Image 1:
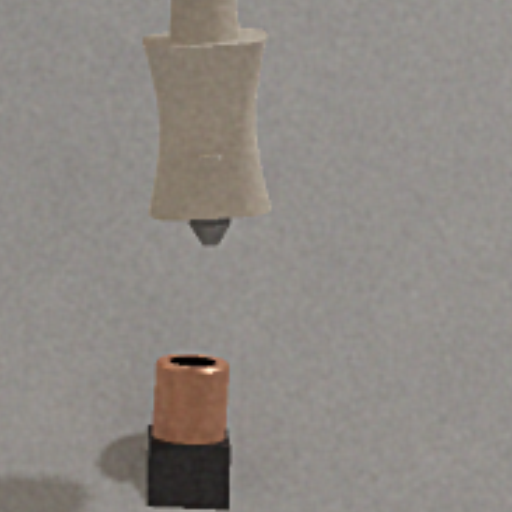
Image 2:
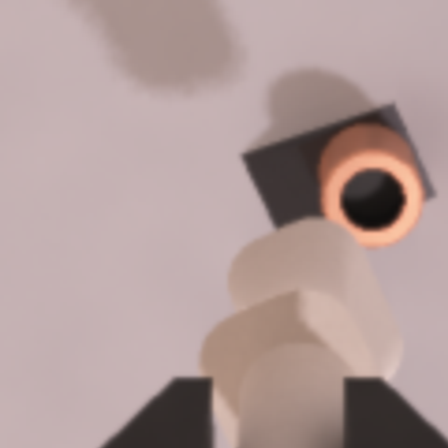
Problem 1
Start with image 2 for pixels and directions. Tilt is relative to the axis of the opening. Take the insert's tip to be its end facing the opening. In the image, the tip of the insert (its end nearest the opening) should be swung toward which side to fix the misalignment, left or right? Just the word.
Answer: left

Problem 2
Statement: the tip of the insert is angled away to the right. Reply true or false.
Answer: true

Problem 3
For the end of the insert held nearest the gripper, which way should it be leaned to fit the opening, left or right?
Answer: right

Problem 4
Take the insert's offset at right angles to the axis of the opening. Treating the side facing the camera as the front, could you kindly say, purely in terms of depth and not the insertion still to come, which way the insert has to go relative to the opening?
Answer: Toward the front

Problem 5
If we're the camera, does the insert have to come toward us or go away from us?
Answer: toward us

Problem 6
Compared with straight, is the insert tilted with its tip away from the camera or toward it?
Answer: It's tilted with its tip away from the camera.

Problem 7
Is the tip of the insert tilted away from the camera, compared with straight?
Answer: Yes

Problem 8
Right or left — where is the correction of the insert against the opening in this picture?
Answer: Right
